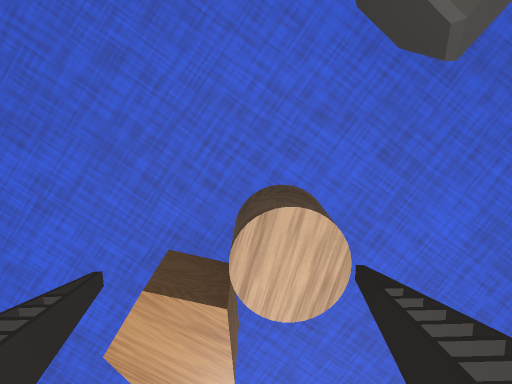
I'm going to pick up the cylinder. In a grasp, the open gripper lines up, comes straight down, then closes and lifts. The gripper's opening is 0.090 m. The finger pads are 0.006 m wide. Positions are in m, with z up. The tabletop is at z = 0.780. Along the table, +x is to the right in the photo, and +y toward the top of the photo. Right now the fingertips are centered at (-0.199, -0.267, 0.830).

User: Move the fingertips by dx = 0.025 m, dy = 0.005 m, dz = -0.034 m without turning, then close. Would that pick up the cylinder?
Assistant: Yes.

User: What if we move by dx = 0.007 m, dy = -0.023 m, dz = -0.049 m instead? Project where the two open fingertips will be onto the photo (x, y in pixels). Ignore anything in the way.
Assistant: (158, 279) and (340, 275)

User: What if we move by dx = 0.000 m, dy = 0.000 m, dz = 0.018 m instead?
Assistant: (80, 303) and (370, 295)
